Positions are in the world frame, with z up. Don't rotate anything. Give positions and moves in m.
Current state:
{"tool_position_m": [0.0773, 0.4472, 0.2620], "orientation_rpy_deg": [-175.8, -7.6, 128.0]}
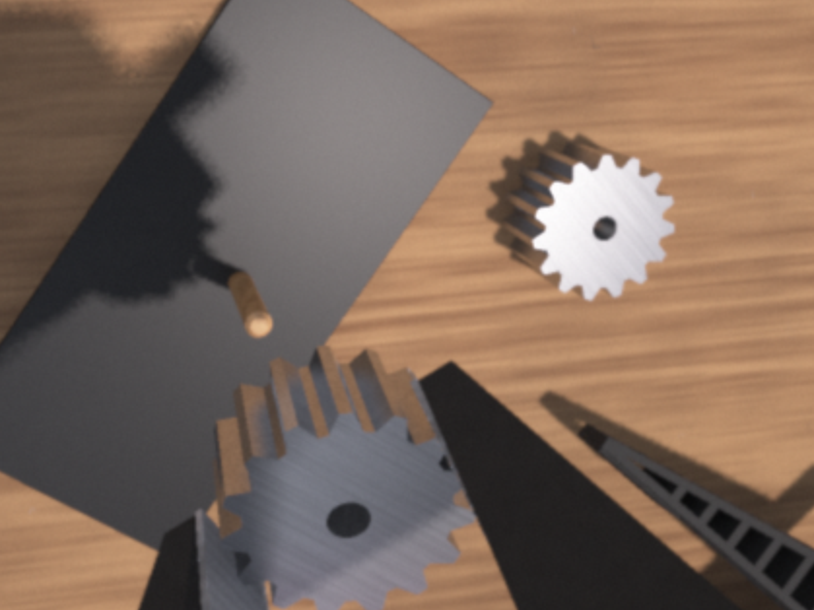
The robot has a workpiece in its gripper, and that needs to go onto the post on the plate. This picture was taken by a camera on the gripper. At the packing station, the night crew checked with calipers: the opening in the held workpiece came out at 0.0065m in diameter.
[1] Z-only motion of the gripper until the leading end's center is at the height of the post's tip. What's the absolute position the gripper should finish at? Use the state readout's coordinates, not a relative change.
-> [0.0773, 0.4472, 0.2159]
